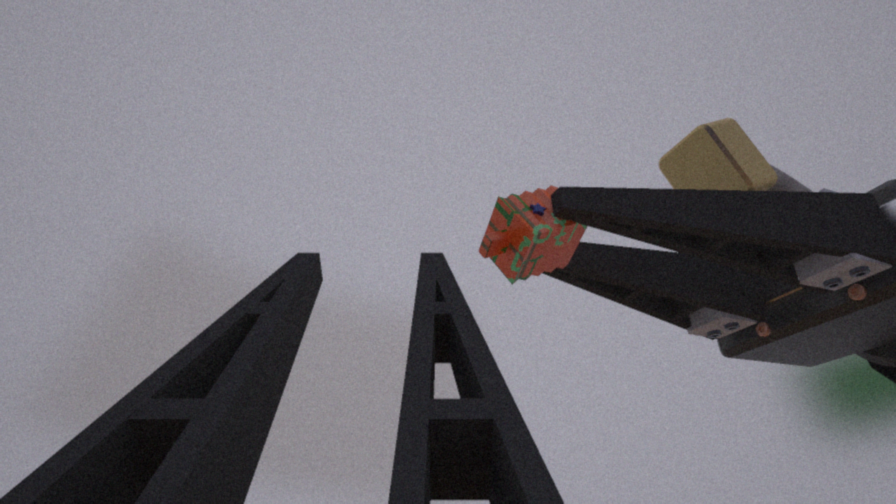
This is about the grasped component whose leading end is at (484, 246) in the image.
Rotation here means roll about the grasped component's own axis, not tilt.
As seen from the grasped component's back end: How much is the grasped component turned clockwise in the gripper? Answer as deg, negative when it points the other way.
+19

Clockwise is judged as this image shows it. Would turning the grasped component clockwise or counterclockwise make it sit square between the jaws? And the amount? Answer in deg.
19° clockwise

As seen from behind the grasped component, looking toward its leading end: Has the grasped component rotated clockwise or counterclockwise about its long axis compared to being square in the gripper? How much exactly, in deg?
19° clockwise
